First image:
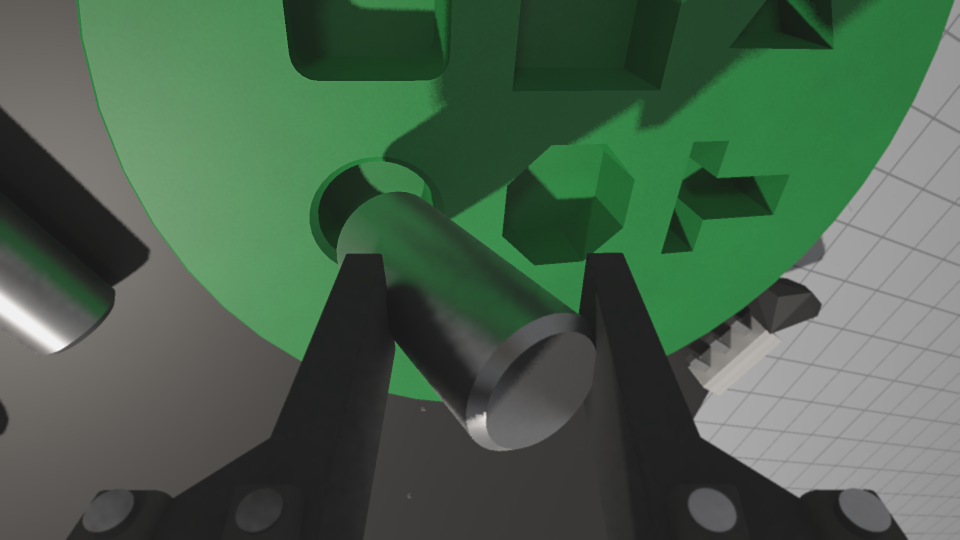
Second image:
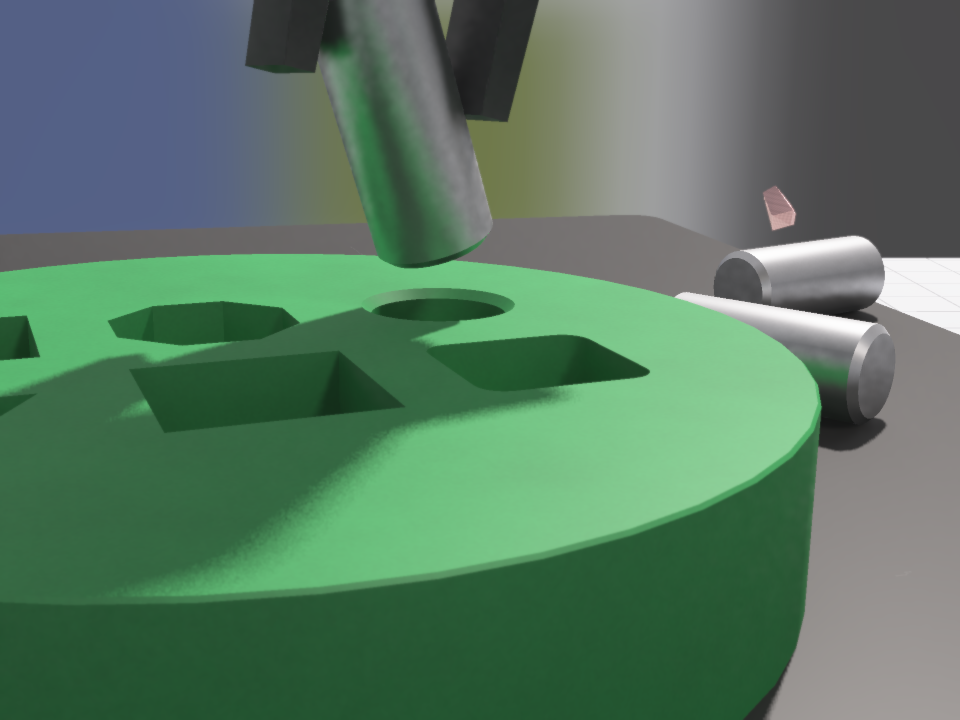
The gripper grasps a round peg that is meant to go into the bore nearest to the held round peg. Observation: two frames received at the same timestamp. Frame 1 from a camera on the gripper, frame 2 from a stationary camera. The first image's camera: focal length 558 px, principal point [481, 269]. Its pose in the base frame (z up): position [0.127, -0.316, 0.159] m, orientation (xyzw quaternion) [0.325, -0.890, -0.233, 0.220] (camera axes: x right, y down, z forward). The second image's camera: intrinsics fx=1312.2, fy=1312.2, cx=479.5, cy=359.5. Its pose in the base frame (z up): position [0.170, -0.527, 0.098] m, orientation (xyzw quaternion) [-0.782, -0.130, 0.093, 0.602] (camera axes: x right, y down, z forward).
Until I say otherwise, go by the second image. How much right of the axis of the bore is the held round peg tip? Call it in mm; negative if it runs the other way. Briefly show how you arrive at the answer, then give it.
Tip at [437, 246], bore at [438, 303]
Gap along the axis ≈ 12.7 mm
Pushed straight in, it lands at [437, 305]
Its miss has a component of 1.3 px left
Scale that way ≈ 4.7 px/mm
Offset = 1.3 / 4.7 = 0.3 mm
So: -0.3
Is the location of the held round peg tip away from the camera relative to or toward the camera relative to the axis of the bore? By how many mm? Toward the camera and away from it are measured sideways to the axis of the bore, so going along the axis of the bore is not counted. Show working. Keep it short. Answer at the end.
The second image: tip at [437, 246], bore at [438, 303]
The first image: tip at [387, 241], bore at [379, 219]
Let g be the gap along the axis, d the offset away from the second image's camera, and s the offset to the right in the second image
s ≈ -0.3 mm
In the second image it looks 12.1 mm out along the axis: 0.98 g + 0.22 d = 12.1
In the first image it looks 5.2 mm out along the axis: 0.49 g + 0.77 d - 0.41 s = 5.2
Solving: g = 12.7 mm, d = -1.5 mm
So: 1.5 mm toward
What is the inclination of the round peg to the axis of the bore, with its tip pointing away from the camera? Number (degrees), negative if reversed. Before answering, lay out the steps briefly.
If it were straight, the round peg would be seen about 80° from end-on
It's seen about 69° from end-on
Its rear end leans 80 - 69 = 11° toward the camera, so its tip points away from the camera
So: 11
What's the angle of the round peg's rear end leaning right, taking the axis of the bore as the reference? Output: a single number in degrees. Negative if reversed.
-15
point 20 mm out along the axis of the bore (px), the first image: [387, 264]
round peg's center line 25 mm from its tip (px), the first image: [440, 292]
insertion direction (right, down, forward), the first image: [-0.24, -0.56, 0.79]
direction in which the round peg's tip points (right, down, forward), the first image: [-0.53, -0.43, 0.73]
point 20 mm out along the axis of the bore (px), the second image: [438, 210]
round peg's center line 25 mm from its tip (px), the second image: [405, 133]
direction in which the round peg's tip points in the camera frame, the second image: [0.24, 0.87, 0.44]
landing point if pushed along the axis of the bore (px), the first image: [382, 214]
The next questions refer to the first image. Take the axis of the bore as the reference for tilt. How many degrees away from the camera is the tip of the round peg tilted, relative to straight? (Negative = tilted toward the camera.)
3°
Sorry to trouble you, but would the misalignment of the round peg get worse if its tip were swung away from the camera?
Yes
